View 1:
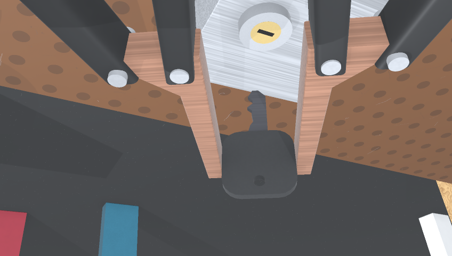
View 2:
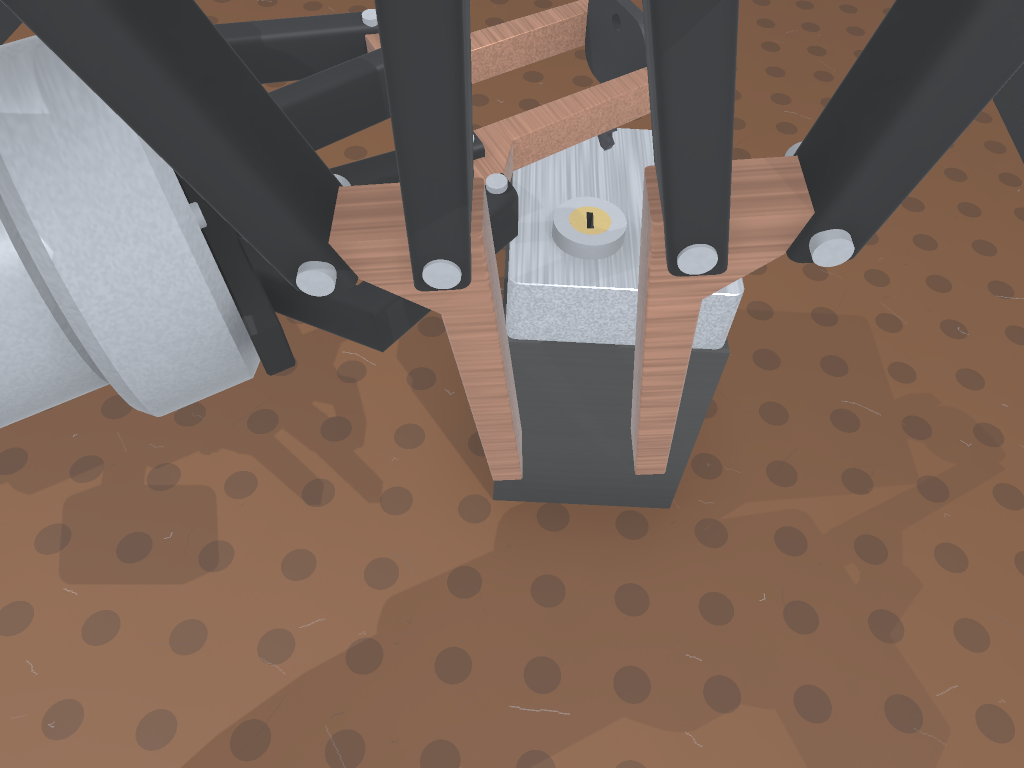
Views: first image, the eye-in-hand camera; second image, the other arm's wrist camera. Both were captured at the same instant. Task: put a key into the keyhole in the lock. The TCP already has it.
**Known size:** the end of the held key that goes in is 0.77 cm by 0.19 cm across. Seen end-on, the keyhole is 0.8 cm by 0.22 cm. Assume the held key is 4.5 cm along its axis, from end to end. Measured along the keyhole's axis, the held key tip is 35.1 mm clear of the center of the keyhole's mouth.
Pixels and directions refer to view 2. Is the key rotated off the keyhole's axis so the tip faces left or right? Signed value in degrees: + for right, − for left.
+1
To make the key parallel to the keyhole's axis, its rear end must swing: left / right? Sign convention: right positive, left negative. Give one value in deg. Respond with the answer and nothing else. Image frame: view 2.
+1
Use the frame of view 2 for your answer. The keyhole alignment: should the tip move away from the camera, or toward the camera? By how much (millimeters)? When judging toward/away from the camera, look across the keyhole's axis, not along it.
9.9 mm away
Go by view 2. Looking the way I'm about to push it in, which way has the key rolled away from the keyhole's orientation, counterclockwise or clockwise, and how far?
Counterclockwise, 31°.
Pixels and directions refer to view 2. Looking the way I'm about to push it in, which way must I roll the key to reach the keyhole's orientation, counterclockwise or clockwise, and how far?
Clockwise, 31°.
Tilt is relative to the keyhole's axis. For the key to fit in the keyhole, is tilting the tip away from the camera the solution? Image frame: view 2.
No
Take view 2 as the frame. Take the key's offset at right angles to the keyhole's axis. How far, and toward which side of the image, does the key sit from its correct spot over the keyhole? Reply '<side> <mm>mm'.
right 1.2mm
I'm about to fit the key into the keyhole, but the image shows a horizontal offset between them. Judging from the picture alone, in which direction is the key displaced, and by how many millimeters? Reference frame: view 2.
Right, 1.2 mm.
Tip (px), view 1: (255, 92)
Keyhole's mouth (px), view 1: (265, 32)
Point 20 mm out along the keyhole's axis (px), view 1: (271, 67)
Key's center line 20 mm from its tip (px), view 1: (257, 134)
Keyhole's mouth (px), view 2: (590, 220)
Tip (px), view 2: (605, 147)
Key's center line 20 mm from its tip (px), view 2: (612, 87)
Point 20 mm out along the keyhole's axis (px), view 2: (597, 169)
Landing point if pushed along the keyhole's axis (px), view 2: (590, 241)
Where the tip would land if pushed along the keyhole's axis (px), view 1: (246, 26)
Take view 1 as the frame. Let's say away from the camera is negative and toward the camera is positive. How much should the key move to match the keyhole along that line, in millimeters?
-5.9 mm
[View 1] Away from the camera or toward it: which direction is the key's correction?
Away from the camera.
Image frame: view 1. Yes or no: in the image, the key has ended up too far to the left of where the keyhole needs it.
Yes
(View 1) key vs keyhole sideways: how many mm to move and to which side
8.0 mm, right
